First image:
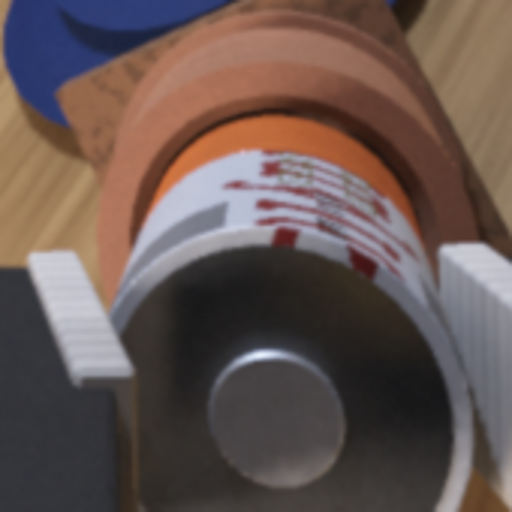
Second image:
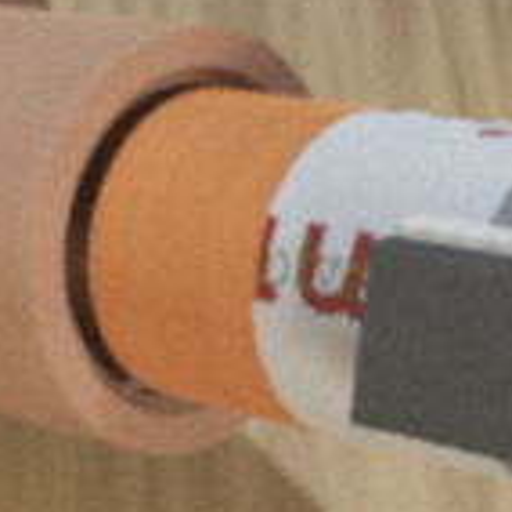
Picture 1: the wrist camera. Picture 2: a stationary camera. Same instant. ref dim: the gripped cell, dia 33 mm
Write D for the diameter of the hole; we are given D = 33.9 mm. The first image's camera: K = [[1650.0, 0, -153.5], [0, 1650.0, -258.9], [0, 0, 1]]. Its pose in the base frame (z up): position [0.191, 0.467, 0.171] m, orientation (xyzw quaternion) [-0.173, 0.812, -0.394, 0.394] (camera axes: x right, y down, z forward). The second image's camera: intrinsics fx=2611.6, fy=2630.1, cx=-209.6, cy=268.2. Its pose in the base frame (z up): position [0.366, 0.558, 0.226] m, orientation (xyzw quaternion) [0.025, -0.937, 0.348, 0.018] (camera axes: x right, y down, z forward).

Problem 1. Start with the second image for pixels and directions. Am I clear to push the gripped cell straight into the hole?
Yes. It's lined up and straight, so slide it straight in.

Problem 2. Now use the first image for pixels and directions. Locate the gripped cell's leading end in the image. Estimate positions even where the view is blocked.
(282, 250)

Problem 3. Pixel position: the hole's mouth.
(282, 248)

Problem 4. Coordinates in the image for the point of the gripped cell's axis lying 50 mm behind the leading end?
(277, 376)

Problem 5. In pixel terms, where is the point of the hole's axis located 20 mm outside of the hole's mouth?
(282, 290)

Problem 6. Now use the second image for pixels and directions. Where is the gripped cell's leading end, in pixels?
(200, 243)

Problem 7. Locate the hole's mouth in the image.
(192, 242)

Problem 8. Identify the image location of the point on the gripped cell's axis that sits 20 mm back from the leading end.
(341, 269)

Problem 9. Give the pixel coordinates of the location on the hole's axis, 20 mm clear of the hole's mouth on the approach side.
(333, 267)

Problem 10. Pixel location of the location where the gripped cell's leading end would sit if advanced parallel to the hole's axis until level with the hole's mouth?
(192, 241)

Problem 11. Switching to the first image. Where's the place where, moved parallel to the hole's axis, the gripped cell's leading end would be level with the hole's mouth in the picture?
(282, 248)
